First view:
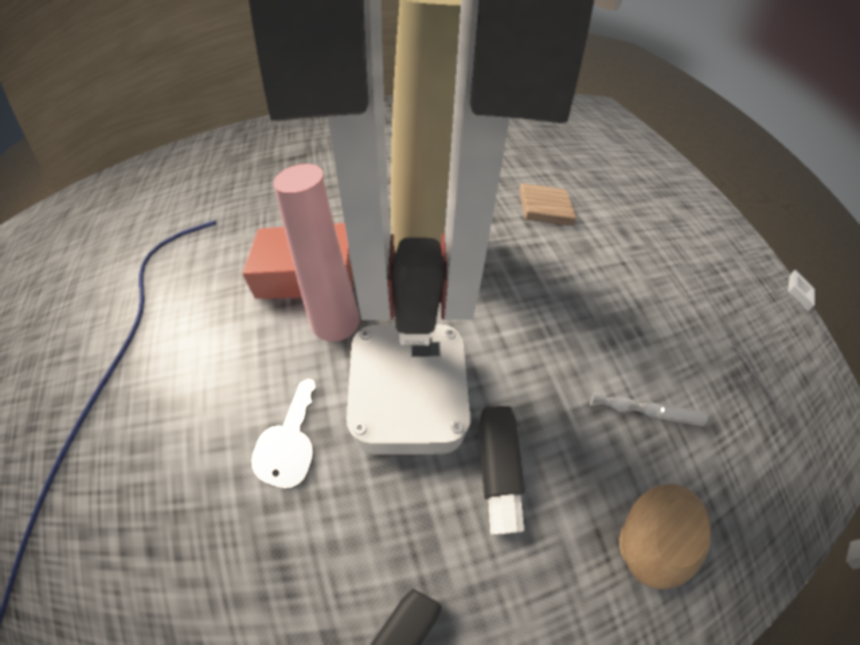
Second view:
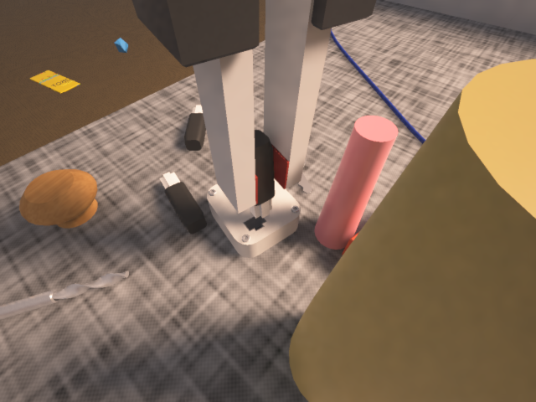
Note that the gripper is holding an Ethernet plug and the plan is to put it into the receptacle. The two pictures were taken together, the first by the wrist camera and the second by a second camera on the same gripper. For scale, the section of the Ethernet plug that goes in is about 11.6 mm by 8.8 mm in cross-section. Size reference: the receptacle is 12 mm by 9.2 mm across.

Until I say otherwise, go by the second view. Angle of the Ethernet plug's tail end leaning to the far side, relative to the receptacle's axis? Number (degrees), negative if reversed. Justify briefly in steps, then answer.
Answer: If it were straight, the Ethernet plug would be seen about 35° from end-on
It's seen about 37° from end-on
Its tail end leans 37 - 35 = 2° to the far side, so its bottom points to the near side
So: +2

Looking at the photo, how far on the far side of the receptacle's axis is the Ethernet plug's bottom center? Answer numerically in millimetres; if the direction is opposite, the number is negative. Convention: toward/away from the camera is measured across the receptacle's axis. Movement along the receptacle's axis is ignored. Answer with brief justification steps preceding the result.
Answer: The second view: bottom at (261, 210), receptacle at (254, 222)
The first view: bottom at (414, 337), receptacle at (425, 349)
Let g be the gap along the axis, d the offset away from the second view's camera, and s the offset to the right in the second view
s ≈ 4.4 mm
In the second view it looks 6.7 mm out along the axis: 0.54 g + 0.84 d - 0.02 s = 6.7
In the first view it looks 4.3 mm out along the axis: 0.5 g - 0.77 d + 0.38 s = 4.3
Solving: g = 8.9 mm, d = 2.4 mm
So: +2.4
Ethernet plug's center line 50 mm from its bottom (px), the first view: (419, 257)
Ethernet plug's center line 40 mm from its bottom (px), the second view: (255, 160)
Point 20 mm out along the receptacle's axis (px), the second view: (253, 203)
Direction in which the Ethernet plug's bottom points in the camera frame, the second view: [0.05, 0.63, 0.78]
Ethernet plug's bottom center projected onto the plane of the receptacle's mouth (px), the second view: (261, 218)
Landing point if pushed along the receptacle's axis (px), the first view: (414, 348)

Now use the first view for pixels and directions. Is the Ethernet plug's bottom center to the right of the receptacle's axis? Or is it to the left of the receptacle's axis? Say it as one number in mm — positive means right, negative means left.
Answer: -5.0

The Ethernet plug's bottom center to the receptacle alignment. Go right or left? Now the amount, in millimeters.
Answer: Right, 5.0 mm
